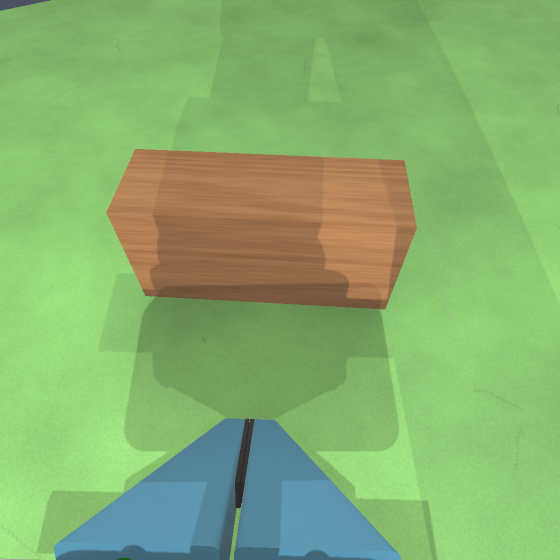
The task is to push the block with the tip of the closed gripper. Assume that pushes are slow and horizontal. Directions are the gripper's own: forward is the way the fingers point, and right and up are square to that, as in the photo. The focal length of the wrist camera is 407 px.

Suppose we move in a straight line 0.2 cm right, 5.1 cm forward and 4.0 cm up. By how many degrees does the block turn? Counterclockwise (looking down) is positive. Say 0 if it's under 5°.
0
